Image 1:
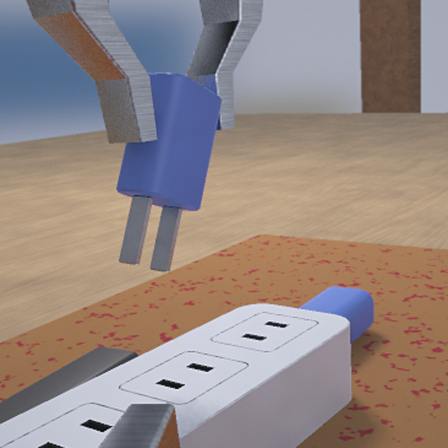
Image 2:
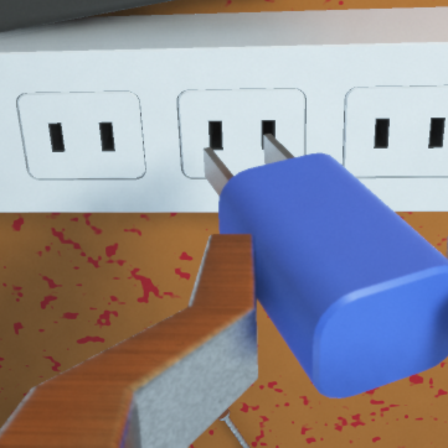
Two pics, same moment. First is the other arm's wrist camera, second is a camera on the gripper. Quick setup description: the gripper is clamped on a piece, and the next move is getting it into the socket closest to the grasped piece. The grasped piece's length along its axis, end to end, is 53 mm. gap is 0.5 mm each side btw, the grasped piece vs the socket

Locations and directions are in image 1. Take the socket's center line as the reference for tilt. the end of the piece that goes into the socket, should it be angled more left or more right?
right

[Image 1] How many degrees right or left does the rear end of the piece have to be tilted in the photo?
16° left.

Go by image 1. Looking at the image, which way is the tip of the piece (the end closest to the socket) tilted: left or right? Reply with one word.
left

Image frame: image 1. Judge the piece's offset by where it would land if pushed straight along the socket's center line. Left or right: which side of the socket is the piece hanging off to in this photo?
left

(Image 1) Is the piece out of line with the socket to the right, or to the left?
left

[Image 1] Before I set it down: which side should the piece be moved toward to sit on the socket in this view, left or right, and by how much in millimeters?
Right, 8.7 millimeters

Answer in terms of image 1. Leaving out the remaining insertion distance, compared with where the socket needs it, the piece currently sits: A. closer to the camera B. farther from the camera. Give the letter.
B

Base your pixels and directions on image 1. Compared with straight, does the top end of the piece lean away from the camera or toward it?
away

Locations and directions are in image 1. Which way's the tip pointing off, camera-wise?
Toward the camera.
